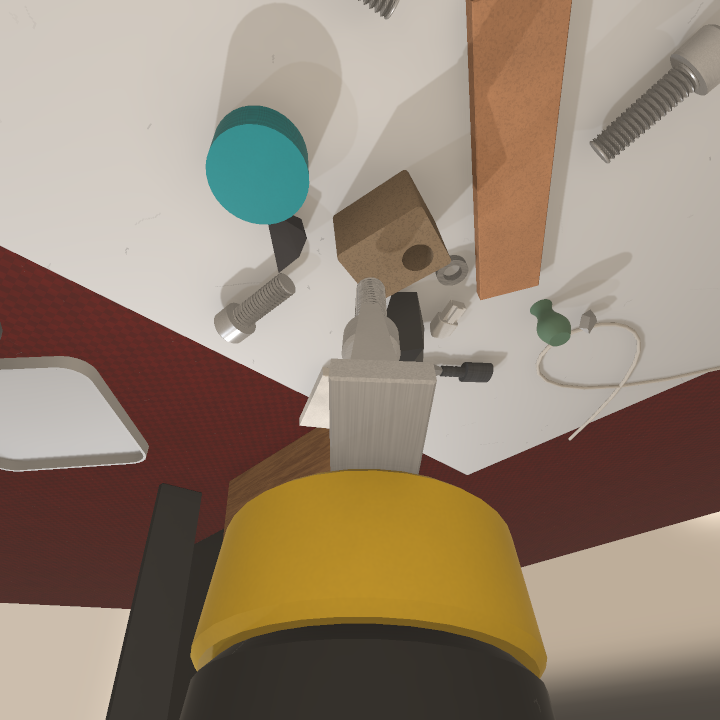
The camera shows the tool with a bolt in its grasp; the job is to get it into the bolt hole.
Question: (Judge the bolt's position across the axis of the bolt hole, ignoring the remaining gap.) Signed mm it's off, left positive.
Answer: 28.7 mm
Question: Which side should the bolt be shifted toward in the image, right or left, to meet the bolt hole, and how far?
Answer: Right, 28.7 mm
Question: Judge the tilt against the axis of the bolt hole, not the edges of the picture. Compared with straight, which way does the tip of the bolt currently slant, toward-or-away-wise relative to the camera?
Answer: Away from the camera
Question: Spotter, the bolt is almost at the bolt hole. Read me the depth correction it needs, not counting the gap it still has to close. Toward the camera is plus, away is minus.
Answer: +1.5 mm
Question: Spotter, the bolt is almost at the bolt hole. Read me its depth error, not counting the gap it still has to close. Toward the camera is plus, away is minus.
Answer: -1.5 mm
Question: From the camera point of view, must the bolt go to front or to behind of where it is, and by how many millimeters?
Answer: To front, 1.5 mm
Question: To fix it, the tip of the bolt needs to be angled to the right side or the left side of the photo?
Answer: It needs to be angled to the left side.
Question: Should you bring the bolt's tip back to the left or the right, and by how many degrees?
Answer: The left, 4°
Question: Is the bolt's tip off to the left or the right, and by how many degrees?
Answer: The right, 4°
